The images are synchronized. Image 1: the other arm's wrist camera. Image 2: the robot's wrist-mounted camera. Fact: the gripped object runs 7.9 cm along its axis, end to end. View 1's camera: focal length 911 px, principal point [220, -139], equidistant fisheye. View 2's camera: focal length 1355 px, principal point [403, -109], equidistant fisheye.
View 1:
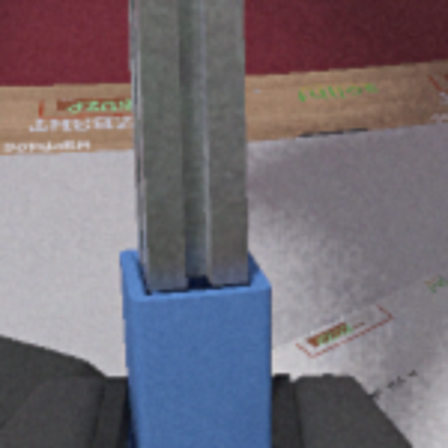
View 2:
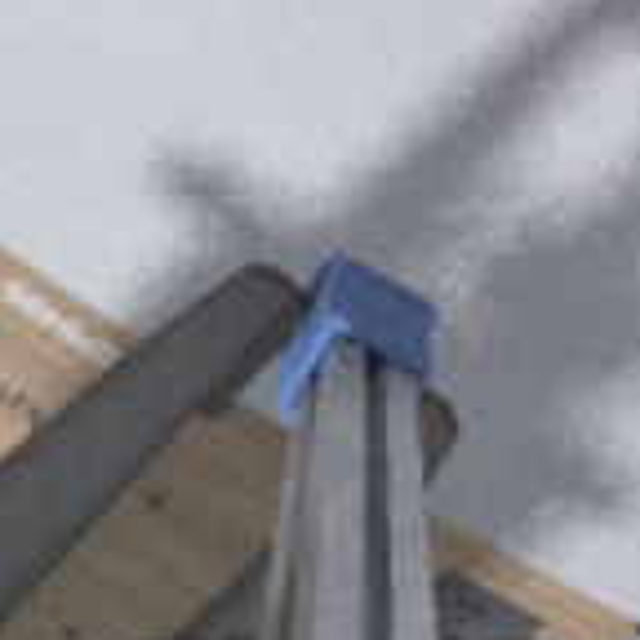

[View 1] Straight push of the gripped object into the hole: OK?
Yes. It's lined up and straight, so push it straight in.

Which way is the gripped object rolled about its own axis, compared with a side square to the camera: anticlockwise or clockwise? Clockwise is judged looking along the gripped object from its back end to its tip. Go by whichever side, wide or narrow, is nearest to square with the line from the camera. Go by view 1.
anticlockwise
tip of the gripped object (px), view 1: [191, 268]
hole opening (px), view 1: [191, 269]
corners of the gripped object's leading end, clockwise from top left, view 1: [138, 254], [228, 247], [248, 281], [149, 290]
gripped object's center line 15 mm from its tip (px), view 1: [186, 132]
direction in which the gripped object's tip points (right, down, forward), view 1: [0.02, 1.00, -0.04]
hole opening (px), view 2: [353, 390]
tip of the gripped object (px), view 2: [353, 390]
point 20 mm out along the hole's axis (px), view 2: [351, 457]
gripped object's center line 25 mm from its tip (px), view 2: [350, 477]
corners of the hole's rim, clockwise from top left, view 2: [336, 332], [416, 374], [371, 446], [292, 405]
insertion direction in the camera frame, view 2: [-0.02, 0.01, 1.00]
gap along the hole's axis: 0.2 mm
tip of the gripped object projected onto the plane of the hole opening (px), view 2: [353, 390]
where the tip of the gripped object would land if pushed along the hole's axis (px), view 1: [191, 269]

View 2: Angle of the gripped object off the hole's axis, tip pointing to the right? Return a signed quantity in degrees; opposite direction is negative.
0
